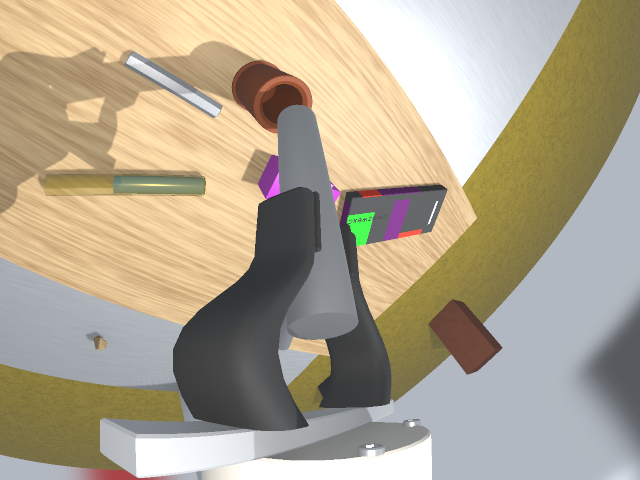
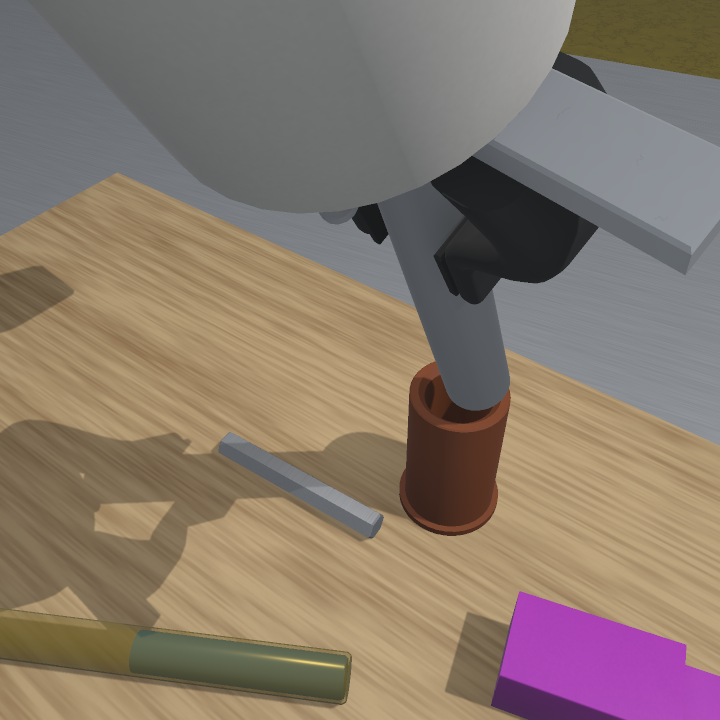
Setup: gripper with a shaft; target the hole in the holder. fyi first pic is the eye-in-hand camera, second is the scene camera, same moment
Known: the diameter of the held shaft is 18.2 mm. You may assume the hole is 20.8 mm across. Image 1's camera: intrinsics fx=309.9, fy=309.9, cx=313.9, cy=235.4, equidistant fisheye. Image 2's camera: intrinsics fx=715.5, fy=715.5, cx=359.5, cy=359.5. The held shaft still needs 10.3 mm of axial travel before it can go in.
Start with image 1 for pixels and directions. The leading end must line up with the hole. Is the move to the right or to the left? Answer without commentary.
Left
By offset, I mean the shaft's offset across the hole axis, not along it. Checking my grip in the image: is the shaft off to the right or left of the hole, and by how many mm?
Right, 2.6 mm
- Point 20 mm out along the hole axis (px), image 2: [465, 343]
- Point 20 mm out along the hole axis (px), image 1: [298, 116]
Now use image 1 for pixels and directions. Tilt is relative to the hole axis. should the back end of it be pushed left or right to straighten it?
right
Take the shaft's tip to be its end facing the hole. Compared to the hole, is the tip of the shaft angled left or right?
Right.
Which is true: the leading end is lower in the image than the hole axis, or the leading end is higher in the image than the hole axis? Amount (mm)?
Lower, 5.9 mm
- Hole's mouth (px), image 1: [284, 105]
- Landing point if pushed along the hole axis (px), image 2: [473, 405]
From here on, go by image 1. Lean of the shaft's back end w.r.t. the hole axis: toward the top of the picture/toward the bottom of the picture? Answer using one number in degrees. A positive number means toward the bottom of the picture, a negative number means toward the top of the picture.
+11
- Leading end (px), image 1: [296, 121]
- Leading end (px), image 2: [477, 381]
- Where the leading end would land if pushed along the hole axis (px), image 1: [289, 115]
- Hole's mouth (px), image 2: [459, 392]
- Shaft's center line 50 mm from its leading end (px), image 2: [448, 277]
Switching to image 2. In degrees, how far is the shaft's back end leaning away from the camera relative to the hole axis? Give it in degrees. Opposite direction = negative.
-17
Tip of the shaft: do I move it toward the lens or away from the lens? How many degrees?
Toward the lens, 17°
